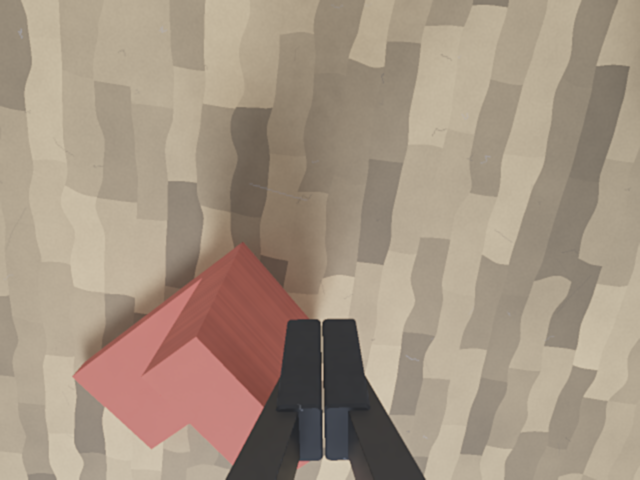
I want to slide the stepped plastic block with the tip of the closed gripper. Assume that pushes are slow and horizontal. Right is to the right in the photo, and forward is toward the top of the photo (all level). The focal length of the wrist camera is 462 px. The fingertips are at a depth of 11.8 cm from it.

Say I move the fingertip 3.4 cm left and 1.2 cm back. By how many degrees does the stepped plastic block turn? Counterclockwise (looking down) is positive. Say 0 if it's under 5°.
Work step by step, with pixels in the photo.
The push goes from [321, 340] to [193, 381].
In the photo, it goes mostly left.
The center of mass is at [221, 351]. Projected to the push's height, it's at [192, 431].
The push's line passes above the center of mass.
Pushing left, above the center of mass, turns it counterclockwise.
Answer: 24

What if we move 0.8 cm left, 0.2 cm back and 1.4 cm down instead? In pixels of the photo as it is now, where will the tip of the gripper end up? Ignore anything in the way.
[294, 322]

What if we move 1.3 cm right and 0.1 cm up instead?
[374, 343]

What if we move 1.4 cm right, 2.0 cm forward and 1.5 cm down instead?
[372, 247]

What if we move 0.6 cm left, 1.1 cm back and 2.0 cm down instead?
[302, 339]
